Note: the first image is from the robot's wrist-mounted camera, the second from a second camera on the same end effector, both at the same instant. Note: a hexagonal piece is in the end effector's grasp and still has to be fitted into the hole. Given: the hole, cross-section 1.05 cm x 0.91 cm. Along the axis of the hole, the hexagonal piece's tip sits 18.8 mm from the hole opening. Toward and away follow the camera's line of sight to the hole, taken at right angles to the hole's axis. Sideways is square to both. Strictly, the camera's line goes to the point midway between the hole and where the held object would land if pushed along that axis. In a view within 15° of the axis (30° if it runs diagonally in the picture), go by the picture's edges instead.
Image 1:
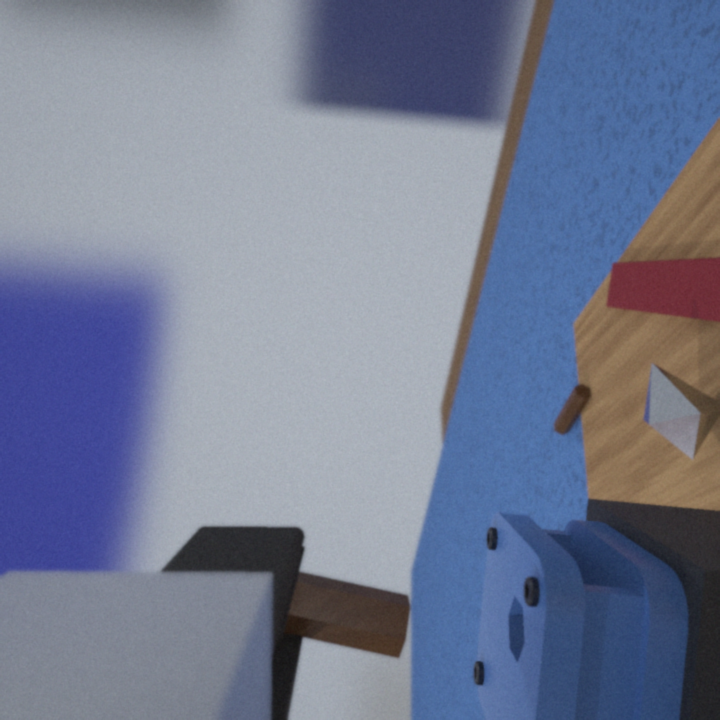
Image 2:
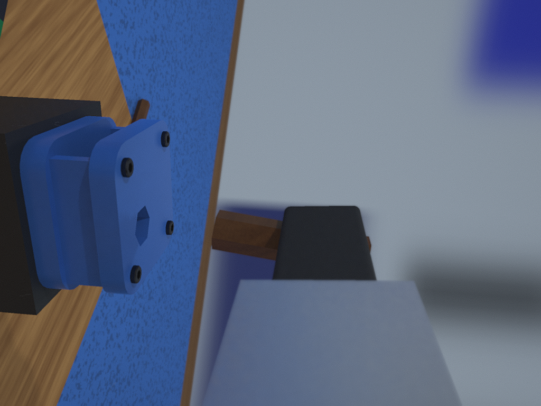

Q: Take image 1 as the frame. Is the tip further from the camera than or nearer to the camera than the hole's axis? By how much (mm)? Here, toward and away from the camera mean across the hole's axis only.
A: Nearer, 0.5 mm

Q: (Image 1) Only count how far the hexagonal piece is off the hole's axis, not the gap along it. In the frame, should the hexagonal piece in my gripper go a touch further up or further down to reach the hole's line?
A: up

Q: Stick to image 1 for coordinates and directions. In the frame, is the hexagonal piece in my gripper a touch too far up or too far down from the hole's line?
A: down

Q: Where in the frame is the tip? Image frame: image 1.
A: [403, 626]

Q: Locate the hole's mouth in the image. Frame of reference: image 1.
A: [516, 628]

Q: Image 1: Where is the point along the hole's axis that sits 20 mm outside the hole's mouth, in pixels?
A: [396, 617]

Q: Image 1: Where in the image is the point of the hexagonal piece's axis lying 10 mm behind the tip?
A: [344, 613]

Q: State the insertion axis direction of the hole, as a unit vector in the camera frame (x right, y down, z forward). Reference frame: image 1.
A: [1.00, 0.10, 0.01]

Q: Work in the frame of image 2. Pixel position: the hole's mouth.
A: [142, 225]

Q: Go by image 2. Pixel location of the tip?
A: [215, 229]

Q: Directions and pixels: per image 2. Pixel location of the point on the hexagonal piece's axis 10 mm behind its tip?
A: [255, 236]

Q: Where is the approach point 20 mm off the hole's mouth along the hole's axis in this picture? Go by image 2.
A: [221, 231]

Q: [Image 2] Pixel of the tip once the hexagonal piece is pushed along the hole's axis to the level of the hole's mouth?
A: [141, 223]

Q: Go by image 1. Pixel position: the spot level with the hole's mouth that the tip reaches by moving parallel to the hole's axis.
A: [516, 636]

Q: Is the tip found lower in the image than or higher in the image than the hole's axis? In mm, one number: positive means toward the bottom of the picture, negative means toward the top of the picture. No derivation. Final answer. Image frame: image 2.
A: -0.4
